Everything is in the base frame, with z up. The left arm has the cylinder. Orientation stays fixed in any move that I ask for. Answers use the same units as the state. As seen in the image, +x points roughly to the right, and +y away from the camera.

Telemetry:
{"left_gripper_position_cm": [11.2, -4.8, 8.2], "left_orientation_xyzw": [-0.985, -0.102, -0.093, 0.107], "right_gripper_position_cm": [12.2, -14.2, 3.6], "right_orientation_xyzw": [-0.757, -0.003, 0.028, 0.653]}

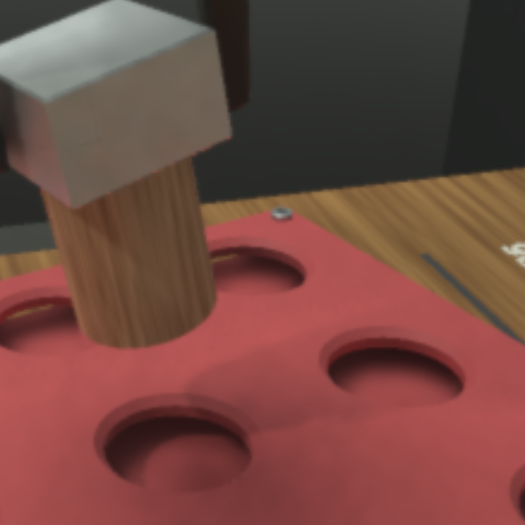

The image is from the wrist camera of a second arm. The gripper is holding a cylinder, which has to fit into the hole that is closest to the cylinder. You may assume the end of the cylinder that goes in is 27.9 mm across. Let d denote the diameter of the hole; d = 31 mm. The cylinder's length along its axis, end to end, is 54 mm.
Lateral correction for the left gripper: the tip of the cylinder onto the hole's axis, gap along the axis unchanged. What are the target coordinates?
[11.9, -5.4, 8.2]
